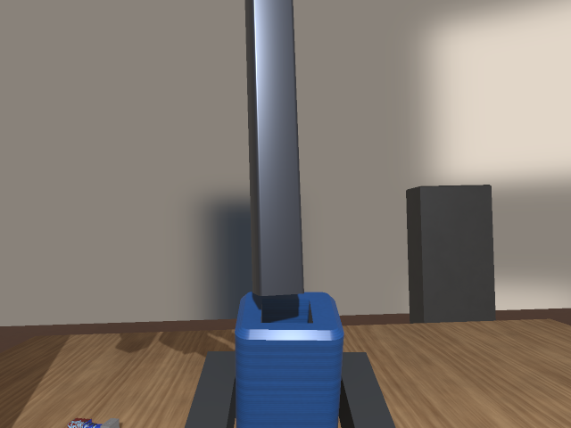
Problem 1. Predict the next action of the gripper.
Tilt the held bar's tail end 3.1° right and 20.6° toward the camera, pivoting on its tip. Turn it 13.2° clockwise, as seen from its tail end. Move the held bar 2.1 mm right and 0.8 mm toward the camera. Then guide it straight in.

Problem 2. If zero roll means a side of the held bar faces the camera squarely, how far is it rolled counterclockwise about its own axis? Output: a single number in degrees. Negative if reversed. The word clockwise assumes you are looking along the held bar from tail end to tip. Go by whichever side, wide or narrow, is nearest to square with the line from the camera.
+12.9
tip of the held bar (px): [277, 293]
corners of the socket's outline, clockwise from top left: [262, 298], [309, 299], [313, 323], [260, 322]
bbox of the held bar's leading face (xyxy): [252, 290, 305, 296]
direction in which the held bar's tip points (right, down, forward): [0.03, 0.99, -0.10]
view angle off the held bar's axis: 85.0°
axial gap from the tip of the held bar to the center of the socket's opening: 3.8 mm
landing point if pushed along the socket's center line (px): [277, 308]
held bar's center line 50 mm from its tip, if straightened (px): [281, 59]
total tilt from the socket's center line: 20.8°
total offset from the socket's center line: 2.3 mm
